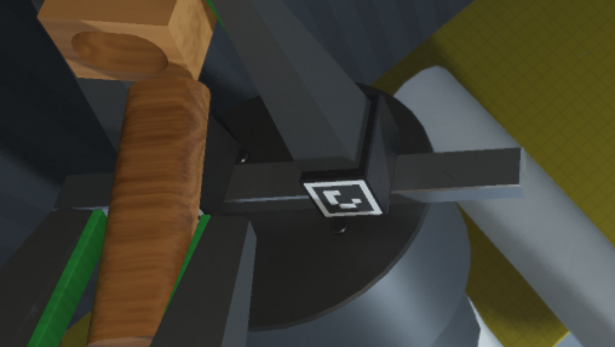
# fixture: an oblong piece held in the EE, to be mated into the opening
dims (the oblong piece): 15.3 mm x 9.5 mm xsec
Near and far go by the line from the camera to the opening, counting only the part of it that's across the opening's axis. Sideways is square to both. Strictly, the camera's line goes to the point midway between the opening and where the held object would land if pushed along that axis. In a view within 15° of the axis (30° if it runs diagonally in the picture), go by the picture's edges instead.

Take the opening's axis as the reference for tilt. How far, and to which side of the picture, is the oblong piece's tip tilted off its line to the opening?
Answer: 8.0° to the left
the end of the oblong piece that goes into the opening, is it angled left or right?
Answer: left
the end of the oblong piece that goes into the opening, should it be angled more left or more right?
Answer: right
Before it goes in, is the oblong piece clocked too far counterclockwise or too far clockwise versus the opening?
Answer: counterclockwise
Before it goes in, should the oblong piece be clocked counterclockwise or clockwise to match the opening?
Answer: clockwise
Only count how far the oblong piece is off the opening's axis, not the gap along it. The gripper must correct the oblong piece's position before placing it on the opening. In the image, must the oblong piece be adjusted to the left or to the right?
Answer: To the left
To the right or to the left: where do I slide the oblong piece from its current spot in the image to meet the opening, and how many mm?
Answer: To the left, 10.4 mm
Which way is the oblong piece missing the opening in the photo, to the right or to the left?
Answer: It's missing it to the right.
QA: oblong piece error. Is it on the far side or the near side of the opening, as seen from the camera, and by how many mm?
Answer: Far side, 3.7 mm
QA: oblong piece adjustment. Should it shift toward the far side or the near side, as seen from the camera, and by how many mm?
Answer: Near side, 3.7 mm
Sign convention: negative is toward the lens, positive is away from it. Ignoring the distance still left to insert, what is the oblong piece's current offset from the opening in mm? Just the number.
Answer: 3.7
